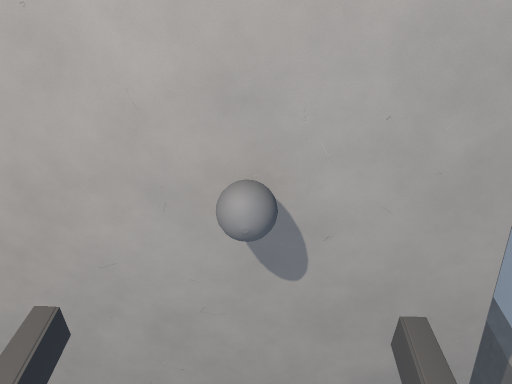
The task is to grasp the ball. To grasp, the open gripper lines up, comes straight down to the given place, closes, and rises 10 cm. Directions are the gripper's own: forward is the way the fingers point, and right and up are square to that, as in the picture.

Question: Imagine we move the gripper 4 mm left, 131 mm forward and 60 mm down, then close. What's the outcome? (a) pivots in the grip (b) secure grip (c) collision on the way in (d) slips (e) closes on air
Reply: b

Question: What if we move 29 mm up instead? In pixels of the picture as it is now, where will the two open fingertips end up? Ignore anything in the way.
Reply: [36, 251] and [417, 260]

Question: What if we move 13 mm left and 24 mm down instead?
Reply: [47, 365] and [341, 374]
